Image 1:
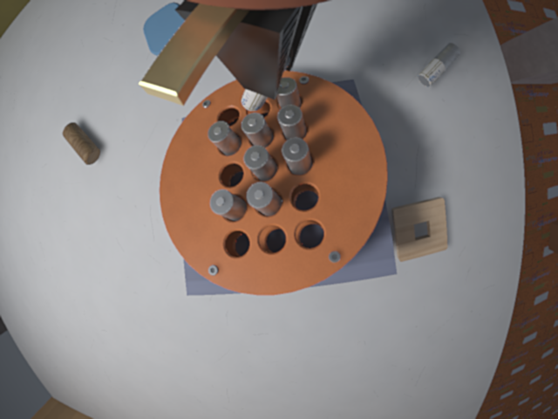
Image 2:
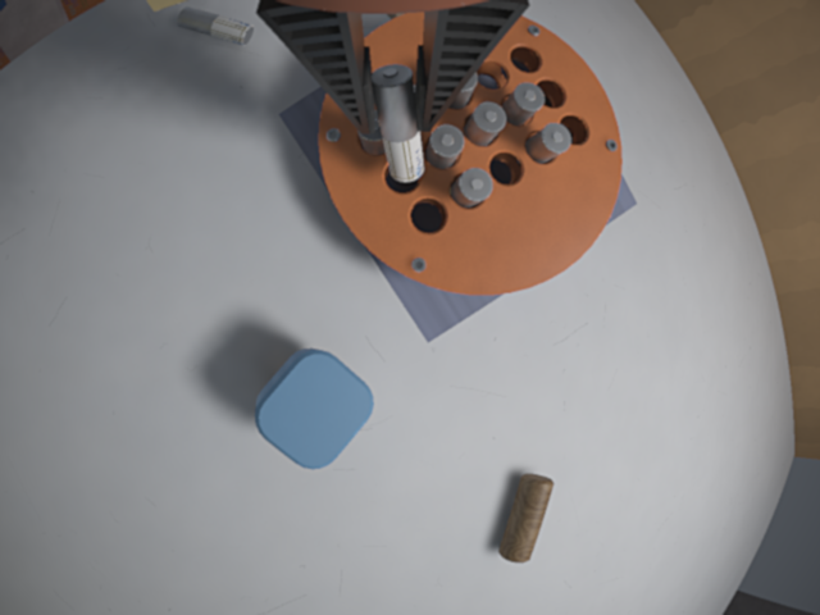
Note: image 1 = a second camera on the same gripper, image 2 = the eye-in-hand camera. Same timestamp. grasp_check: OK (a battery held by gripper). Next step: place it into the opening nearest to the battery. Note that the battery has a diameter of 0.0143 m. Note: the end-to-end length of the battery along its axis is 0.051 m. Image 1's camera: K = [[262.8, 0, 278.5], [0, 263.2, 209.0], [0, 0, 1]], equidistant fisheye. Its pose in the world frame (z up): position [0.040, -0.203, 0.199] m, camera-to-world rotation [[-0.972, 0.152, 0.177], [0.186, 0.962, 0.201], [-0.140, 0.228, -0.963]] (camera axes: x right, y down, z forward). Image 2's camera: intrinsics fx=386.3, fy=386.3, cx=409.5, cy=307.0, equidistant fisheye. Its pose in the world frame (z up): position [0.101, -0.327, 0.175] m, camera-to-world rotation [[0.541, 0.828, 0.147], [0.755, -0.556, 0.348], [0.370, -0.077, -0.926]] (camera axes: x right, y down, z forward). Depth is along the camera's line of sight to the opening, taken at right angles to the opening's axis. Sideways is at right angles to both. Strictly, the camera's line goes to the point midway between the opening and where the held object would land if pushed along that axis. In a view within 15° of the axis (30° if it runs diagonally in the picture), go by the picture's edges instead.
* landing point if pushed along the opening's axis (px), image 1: [257, 111]
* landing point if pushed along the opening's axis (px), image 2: [406, 174]
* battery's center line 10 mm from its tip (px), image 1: [256, 94]
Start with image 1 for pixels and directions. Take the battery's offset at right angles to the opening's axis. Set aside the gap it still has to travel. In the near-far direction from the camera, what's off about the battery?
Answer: It's too near the camera.
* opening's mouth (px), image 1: [258, 108]
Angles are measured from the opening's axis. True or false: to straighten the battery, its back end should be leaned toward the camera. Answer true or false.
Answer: false
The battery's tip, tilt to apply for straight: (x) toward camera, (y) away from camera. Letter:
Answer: x
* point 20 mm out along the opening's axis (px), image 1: [249, 92]
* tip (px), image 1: [252, 101]
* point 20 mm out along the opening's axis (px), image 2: [402, 166]
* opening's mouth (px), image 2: [402, 175]
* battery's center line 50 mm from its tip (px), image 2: [390, 74]
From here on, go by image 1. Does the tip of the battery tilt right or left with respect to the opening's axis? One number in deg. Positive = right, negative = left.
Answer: -24.3
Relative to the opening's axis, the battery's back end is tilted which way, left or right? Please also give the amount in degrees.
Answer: right, 24.3 degrees
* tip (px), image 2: [406, 169]
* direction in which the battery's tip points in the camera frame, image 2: [0.10, 0.36, 0.93]
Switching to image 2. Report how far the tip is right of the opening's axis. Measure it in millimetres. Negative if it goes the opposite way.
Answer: 2
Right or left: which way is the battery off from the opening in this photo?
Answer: It's off to the right.
